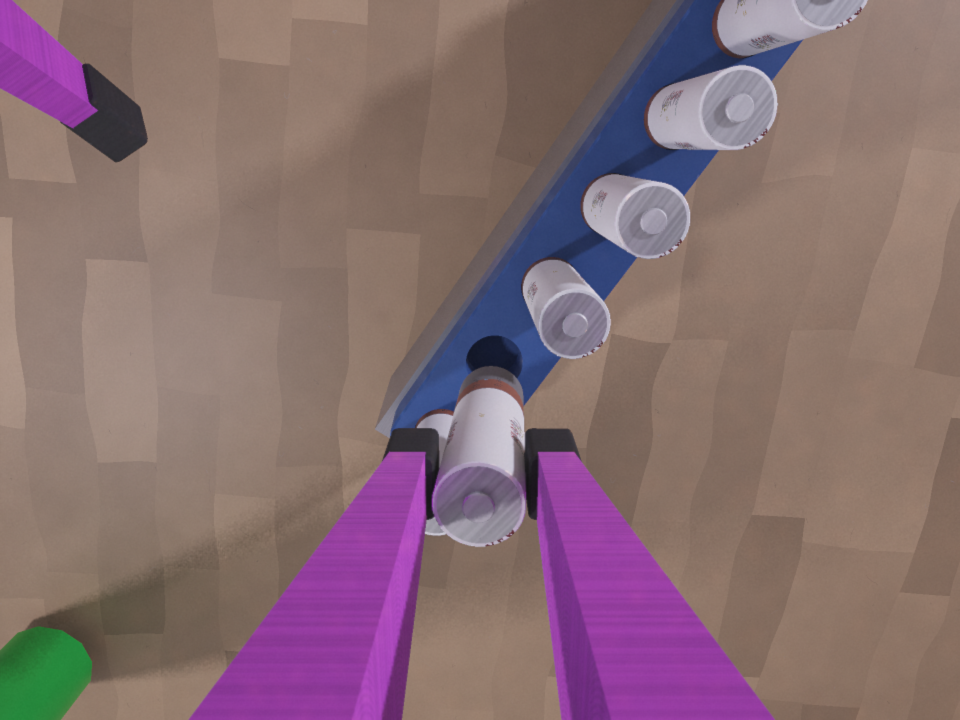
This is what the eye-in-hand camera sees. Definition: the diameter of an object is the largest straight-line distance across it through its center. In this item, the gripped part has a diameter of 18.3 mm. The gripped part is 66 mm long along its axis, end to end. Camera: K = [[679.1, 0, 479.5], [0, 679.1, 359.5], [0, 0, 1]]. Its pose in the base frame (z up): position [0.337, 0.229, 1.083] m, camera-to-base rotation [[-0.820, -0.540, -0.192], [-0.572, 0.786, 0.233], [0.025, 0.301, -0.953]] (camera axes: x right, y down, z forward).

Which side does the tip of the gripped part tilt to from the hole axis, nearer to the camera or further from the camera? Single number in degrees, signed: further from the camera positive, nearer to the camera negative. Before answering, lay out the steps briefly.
Tip at (491, 396)
50 mm back along its center line: (482, 472)
If it were straight, that would be at (500, 478)
The difference has a component of 8.2 px nearer to the camera
At about 4.2 px/mm, that's 8.2 / 4.2 = 2.0 mm
Its tail end leans asin(2.0 / 50) = 2° that way, so its tip points further from the camera
Final answer: +2
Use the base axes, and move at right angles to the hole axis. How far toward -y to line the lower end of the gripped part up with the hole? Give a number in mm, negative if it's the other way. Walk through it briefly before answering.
Move to the right ≈ 2.3 mm, along [-0.74, -0.67, 0.00]
Move further from the camera ≈ 0.5 mm, along [-0.67, 0.74, 0.00]
y: 2.3 × -0.67 + 0.5 × 0.74 = -1.2 mm
Final answer: +1.2
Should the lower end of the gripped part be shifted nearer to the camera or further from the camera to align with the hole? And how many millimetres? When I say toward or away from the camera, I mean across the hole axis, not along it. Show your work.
Tip at (491, 396), hole at (494, 362)
Gap along the axis ≈ 32.0 mm
Pushed straight in, it lands at (487, 362)
Its miss has a component of 1.5 px nearer to the camera
Scale that way ≈ 2.88 px/mm
Offset = 1.5 / 2.88 = 0.5 mm
Final answer: Further, 0.5 mm
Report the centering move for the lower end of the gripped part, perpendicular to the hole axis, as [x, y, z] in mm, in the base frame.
[-2.0, -1.1, 0.0]
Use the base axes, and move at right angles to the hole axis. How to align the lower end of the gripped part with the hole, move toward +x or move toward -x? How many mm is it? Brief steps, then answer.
Move to the right ≈ 2.3 mm, along [-0.74, -0.67, 0.00]
Move further from the camera ≈ 0.5 mm, along [-0.67, 0.74, 0.00]
x: 2.3 × -0.74 + 0.5 × -0.67 = -2.0 mm
Final answer: -x, 2.0 mm
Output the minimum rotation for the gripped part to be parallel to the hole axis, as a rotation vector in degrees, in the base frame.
[1, -5, 0]
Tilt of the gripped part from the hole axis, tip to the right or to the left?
Right
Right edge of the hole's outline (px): (522, 359)
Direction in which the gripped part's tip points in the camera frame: [0.05, -0.27, 0.96]
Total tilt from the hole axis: 5°
